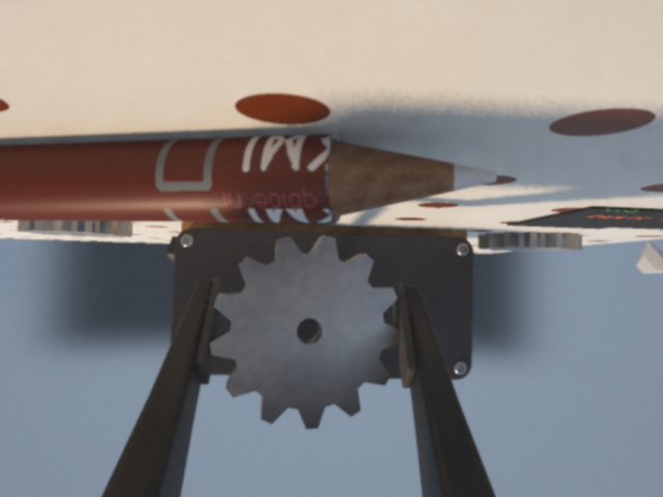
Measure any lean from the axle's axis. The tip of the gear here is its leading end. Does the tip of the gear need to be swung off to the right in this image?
Yes.
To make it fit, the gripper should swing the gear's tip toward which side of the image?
Right
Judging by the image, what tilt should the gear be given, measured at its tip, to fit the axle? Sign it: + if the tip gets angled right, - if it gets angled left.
8°
